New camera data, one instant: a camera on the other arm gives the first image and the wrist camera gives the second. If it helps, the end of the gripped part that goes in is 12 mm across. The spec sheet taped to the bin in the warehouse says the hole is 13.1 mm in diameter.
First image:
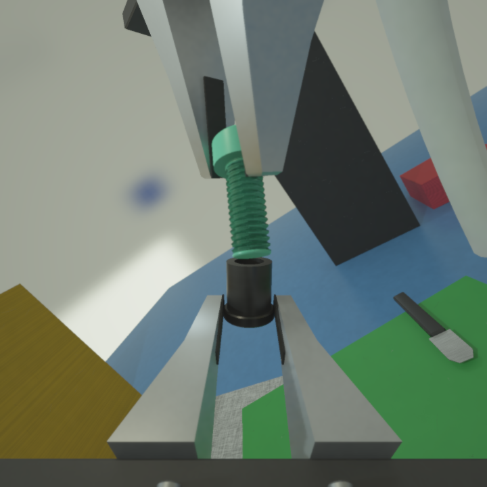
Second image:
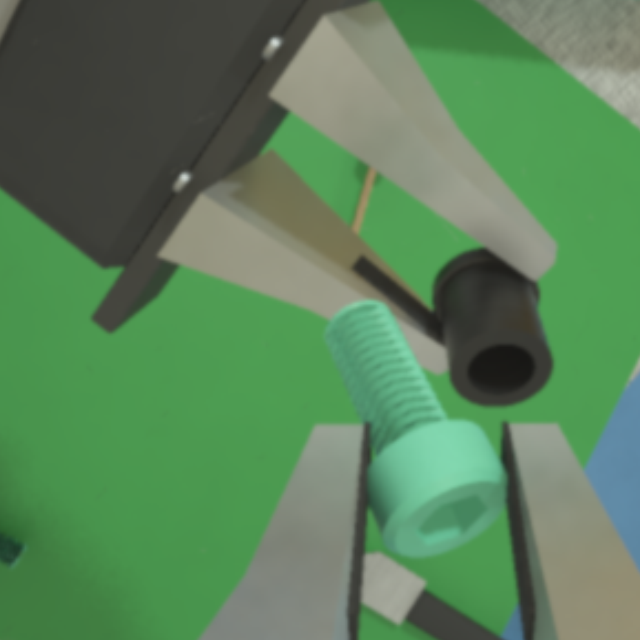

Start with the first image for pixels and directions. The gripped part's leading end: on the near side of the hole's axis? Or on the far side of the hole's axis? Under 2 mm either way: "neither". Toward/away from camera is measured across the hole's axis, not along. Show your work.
The first image: leading end at x=252, y=255, hole at x=249, y=260
The second image: leading end at x=358, y=325, hole at x=501, y=369
Let g be the gap along the axis, d the offset away from the first image's camera, and s the offset to the right in the first image
s ≈ 1.0 mm
In the first image it looks 1.5 mm out along the axis: 0.97 g + 0.23 d = 1.5
In the second image it looks -21.4 mm across the axis (right is positive): 0.63 d - 0.78 s = -21.4
Solving: g = 9.3 mm, d = -32.7 mm
Answer: near side
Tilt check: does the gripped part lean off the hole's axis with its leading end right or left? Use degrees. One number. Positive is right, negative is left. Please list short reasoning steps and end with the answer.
Leading end at x=252, y=255
30 mm back along its center line: x=242, y=162
If it were straight, that would be at x=252, y=148
The difference has a component of 10.2 px left
At about 3.38 px/mm, that's 10.2 / 3.38 = 3.0 mm
Its tail end leans asin(3.0 / 30) = 6° that way, so its leading end points right
Answer: 6
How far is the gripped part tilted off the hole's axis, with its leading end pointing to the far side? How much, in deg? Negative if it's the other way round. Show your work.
If it were straight, the gripped part would be seen about 78° from end-on
It's seen about 98° from end-on
Its tail end leans 98 - 78 = 20° to the far side, so its leading end points to the near side
Answer: -20
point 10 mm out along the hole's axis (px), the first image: x=249, y=238
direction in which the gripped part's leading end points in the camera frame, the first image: [0.09, 0.98, -0.18]
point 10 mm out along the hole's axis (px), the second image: x=509, y=407
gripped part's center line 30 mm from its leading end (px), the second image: x=429, y=473
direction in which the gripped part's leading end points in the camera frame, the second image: [-0.39, -0.63, 0.67]
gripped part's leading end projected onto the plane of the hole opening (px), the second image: x=358, y=291
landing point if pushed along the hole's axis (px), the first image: x=251, y=285
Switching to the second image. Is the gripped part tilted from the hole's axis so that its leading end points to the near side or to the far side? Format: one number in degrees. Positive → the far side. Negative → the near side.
-10
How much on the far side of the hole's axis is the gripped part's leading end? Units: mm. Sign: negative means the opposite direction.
-22.3
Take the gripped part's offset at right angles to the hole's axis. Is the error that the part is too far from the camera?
No
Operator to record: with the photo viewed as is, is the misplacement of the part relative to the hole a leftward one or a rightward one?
Leftward
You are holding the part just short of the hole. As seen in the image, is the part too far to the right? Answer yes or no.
No
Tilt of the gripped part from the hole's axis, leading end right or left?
left
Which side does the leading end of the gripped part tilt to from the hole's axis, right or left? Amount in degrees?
left, 18 degrees
